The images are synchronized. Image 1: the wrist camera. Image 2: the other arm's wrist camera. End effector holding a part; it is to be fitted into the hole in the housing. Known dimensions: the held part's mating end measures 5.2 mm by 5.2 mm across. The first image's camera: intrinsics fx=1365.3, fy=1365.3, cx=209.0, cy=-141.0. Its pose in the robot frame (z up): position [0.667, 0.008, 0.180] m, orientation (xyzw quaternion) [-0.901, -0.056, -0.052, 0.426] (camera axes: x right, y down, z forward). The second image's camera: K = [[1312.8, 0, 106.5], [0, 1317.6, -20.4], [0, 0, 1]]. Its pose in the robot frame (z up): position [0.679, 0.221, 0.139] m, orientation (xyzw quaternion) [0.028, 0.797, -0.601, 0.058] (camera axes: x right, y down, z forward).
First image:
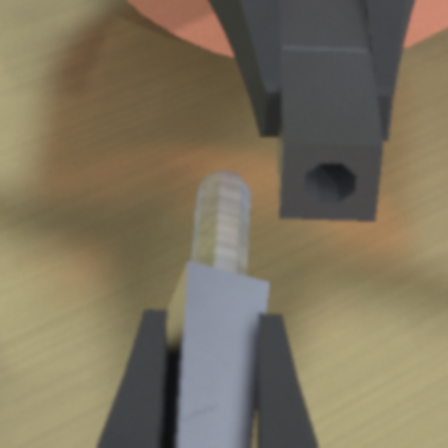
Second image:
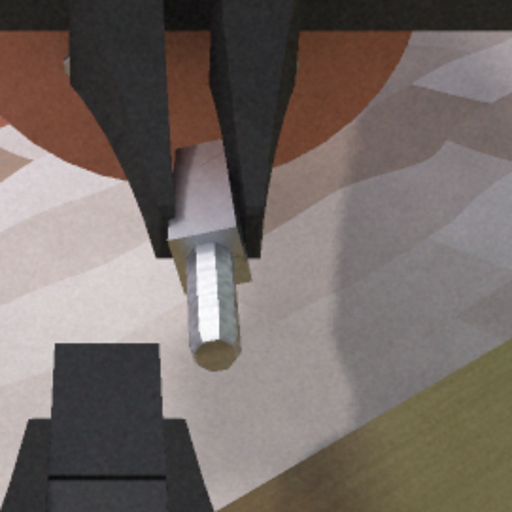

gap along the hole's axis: 2.5 mm

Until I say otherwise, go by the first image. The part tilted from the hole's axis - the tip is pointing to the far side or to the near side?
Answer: near side

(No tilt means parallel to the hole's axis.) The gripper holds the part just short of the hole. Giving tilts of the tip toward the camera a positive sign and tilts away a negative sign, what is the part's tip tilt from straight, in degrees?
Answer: +1.7°
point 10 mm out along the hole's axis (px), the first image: [335, 249]

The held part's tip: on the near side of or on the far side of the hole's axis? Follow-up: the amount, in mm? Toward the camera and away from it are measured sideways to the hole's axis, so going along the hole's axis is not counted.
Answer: near side, 2.0 mm

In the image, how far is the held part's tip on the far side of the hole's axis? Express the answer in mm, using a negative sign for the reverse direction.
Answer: -2.0
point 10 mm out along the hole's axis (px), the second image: [106, 315]

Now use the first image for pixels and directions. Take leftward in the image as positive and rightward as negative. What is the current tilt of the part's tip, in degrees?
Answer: -2.0°

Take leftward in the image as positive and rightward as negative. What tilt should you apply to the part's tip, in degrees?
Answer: 2.0°
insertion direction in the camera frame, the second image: [0.00, 0.46, -0.89]
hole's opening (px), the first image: [330, 182]
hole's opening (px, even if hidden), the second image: [106, 382]
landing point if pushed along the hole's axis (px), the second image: [217, 372]
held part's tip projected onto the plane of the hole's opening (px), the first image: [225, 169]
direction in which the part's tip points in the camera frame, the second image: [-0.03, 0.43, -0.90]
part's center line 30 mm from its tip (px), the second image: [205, 190]
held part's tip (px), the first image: [224, 185]
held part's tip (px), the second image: [215, 355]

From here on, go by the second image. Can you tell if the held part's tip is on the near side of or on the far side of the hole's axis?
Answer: near side

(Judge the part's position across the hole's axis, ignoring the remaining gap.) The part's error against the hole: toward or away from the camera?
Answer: Toward
